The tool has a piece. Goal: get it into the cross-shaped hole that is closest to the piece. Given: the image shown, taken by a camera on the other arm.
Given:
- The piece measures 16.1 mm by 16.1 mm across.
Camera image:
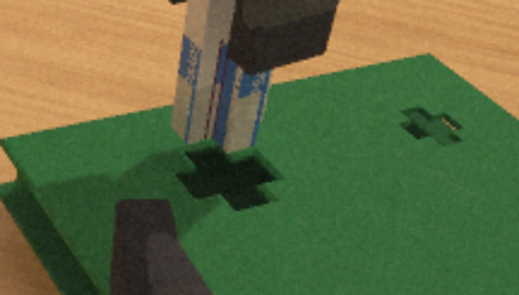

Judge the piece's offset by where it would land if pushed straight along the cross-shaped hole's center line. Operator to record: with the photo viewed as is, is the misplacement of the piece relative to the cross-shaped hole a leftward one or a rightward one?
Leftward

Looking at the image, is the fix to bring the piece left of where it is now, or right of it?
The fix is to bring it right.

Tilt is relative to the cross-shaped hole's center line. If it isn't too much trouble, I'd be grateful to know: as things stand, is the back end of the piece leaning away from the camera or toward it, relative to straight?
Toward

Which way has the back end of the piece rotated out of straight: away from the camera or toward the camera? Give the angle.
Toward the camera, 4°

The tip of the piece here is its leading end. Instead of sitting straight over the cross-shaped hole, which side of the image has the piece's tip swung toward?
Right

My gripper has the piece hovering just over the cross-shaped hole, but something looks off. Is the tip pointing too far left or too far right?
Too far right.

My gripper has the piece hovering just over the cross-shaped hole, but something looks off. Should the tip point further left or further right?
Further left.

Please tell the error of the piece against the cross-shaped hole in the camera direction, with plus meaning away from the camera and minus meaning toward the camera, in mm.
+2.8 mm

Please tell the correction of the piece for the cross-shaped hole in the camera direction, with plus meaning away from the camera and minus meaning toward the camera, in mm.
-2.8 mm

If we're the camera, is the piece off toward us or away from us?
away from us
